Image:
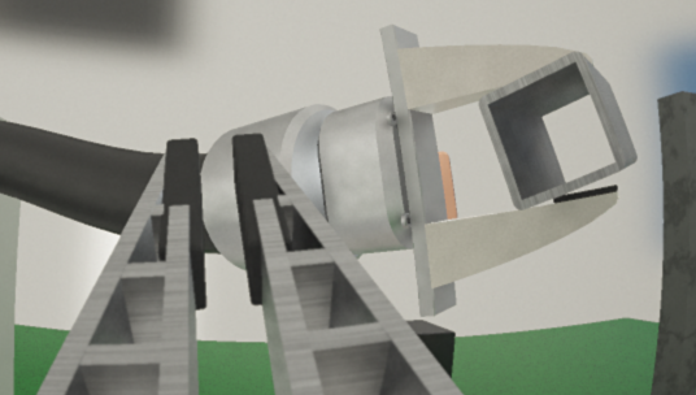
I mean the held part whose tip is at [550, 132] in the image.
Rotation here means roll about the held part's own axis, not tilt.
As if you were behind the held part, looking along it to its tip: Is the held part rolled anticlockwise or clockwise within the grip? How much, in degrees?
clockwise, 10 deg

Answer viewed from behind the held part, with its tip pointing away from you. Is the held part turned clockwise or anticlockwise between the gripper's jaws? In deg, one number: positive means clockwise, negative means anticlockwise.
10

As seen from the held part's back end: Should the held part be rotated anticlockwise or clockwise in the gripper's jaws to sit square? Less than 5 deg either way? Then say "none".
anticlockwise

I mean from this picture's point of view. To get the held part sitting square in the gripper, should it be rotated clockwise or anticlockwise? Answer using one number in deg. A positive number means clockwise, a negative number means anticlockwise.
10

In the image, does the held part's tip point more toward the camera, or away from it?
toward
